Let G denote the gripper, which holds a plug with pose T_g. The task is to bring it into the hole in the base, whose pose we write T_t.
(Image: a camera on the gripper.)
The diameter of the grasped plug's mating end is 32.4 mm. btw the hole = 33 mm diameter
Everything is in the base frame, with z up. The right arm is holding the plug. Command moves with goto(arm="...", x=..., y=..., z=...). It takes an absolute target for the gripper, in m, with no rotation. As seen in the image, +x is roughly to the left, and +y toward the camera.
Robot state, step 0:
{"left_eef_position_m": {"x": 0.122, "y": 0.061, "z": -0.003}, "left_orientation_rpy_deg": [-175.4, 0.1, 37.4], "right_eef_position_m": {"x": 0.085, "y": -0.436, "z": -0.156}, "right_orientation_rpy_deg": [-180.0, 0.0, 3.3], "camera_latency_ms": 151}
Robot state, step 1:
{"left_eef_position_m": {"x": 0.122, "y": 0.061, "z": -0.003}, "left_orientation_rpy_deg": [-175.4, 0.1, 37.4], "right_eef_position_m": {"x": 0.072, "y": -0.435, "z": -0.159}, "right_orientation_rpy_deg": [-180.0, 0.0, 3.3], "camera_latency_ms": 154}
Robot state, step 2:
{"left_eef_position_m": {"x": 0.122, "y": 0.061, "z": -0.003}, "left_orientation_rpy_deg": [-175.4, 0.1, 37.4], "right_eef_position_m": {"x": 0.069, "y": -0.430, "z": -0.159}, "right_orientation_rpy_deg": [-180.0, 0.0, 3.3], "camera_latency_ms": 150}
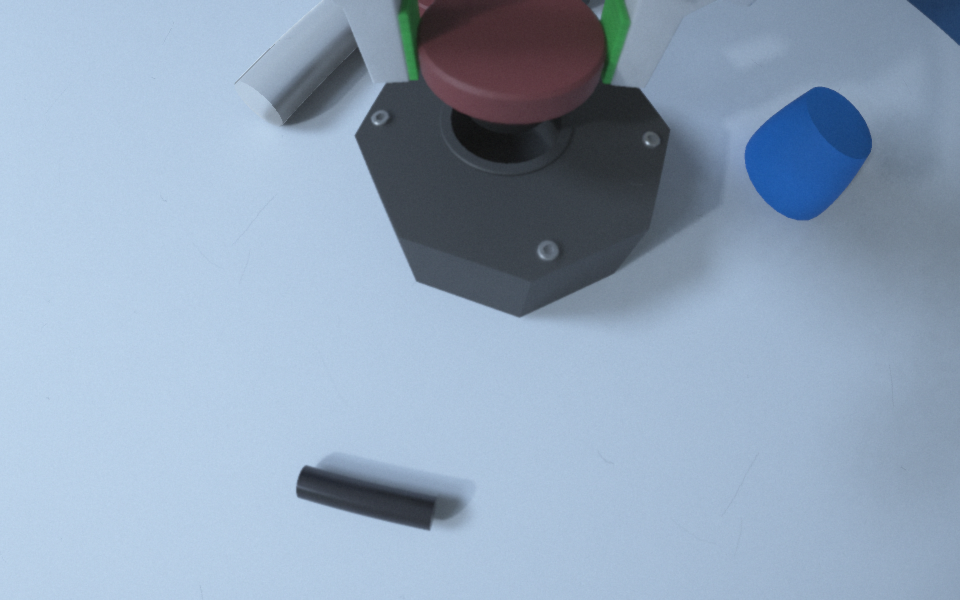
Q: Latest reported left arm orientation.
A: [-175.4, 0.1, 37.4]
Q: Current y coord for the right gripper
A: -0.430 m
